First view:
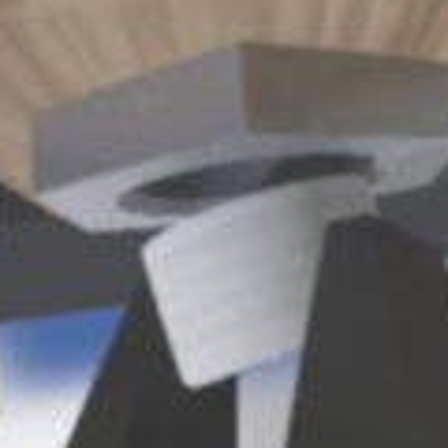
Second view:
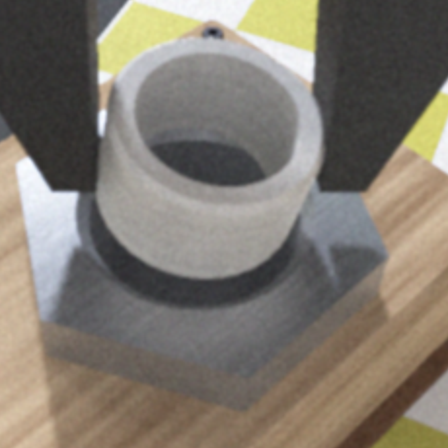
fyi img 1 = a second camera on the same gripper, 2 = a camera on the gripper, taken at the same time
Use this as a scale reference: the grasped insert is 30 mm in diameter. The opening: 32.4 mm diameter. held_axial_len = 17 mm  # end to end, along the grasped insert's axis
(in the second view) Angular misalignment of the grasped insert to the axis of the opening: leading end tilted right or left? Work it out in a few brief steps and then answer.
Leading end at [196, 188]
10 mm back along its center line: [208, 149]
If it were straight, that would be at [198, 142]
The difference has a component of 10.3 px right
At about 7.13 px/mm, that's 10.3 / 7.13 = 1.4 mm
Its rear end leans asin(1.4 / 10) = 8° that way, so its leading end points left
Final answer: Left
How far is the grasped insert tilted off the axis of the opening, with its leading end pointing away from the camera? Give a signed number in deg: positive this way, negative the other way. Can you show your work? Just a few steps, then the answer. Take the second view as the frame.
Leading end at [196, 188]
10 mm back along its center line: [208, 149]
If it were straight, that would be at [198, 142]
The difference has a component of 5.5 px towards the camera
At about 5.19 px/mm, that's 5.5 / 5.19 = 1.1 mm
Its rear end leans asin(1.1 / 10) = 6° that way, so its leading end points away from the camera
Final answer: +6
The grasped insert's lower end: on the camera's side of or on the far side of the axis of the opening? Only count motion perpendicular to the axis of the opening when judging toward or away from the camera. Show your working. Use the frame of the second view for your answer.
The second view: leading end at [196, 188], opening at [195, 208]
The first view: leading end at [255, 218], opening at [255, 188]
Let g be the gap along the axis, d the offset away from the second view's camera, and s the offset to the right in the second view
s ≈ 0.0 mm
In the second view it looks 2.9 mm out along the axis: 0.63 g + 0.77 d = 2.9
In the first view it looks 3.7 mm out along the axis: 0.98 g - 0.13 d - 0.12 s = 3.7
Solving: g = 3.9 mm, d = 0.6 mm
Final answer: Far side
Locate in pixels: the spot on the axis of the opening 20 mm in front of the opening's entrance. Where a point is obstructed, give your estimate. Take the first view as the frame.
[276, 345]
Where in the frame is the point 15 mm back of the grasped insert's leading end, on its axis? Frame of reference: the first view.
[292, 331]
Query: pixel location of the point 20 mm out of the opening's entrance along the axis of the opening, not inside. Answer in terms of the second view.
[199, 114]
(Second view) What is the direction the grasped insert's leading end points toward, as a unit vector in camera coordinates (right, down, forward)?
[-0.14, 0.58, 0.80]
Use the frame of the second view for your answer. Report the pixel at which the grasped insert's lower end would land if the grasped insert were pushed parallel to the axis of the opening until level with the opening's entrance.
[195, 205]
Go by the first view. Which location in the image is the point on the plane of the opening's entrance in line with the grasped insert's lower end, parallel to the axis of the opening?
[251, 188]
